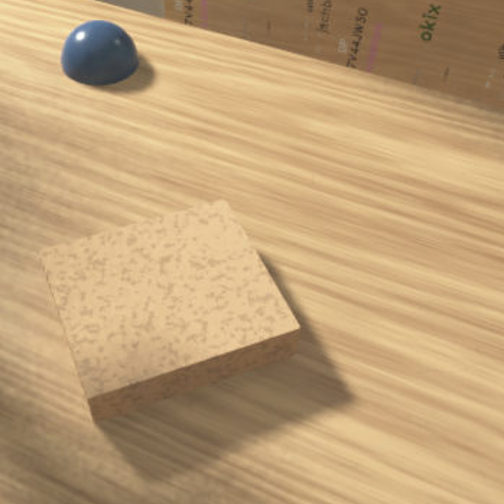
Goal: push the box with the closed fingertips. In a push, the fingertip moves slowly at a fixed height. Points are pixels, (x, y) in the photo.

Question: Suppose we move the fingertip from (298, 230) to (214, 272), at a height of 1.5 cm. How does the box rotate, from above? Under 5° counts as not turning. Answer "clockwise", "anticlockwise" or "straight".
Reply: straight
